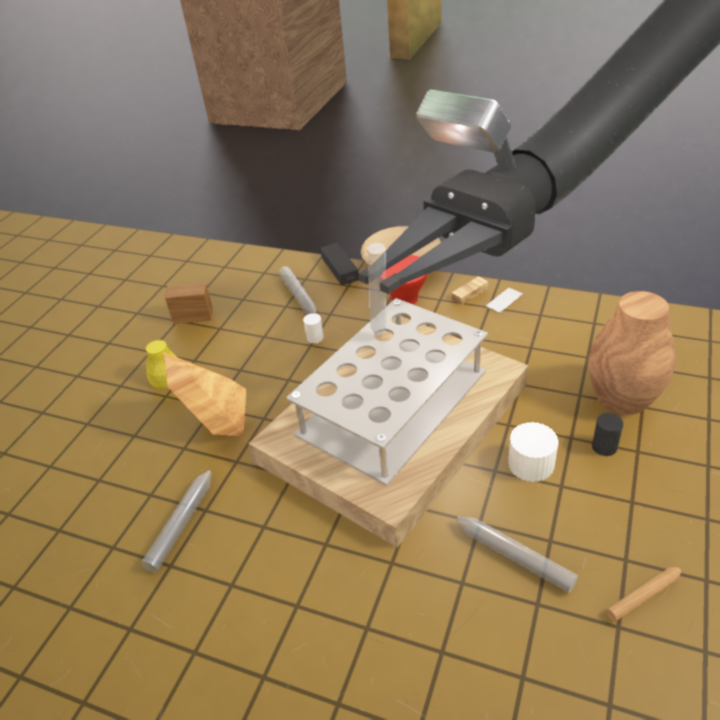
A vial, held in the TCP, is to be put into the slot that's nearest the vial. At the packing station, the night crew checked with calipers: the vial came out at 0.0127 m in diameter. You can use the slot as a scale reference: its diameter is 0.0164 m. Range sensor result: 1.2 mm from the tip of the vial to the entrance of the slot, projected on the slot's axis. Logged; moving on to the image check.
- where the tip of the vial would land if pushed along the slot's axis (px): [378, 337]
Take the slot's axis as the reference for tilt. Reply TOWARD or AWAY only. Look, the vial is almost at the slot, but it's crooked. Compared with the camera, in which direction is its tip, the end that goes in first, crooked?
AWAY
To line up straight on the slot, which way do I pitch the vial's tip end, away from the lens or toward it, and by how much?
Toward the lens, 5.1°
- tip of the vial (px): [378, 336]
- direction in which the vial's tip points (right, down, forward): [0.04, 0.69, 0.73]
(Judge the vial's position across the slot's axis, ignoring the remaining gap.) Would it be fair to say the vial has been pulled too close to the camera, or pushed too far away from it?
pulled
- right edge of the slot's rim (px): [394, 334]
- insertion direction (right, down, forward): [0.08, 0.74, 0.66]
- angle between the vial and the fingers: 92.5°
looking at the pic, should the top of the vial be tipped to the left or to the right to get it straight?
left
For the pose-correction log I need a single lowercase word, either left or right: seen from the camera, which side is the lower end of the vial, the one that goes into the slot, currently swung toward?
left
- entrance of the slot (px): [383, 335]
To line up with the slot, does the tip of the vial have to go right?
yes
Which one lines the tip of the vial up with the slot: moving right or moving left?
right
